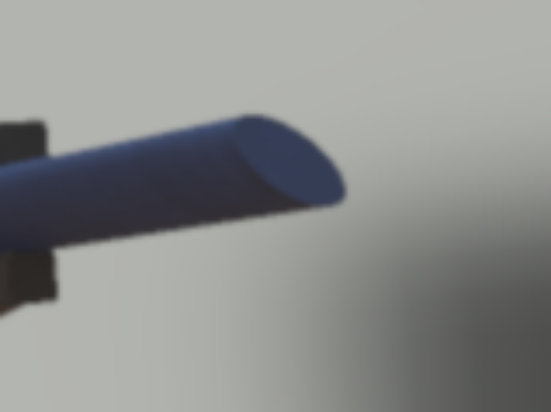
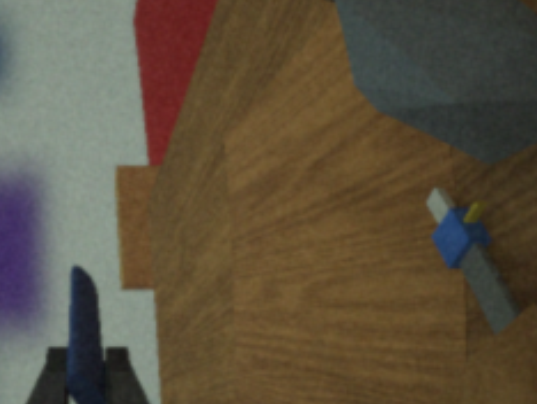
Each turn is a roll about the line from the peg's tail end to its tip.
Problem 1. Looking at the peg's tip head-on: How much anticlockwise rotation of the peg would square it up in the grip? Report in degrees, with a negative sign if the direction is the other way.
30
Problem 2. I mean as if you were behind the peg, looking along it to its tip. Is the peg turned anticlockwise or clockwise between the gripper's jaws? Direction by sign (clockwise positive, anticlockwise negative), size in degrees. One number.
-30
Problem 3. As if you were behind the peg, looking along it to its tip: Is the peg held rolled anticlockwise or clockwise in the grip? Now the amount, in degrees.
Anticlockwise, 30 degrees
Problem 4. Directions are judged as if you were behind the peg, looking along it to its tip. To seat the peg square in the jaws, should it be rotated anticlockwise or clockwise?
Clockwise
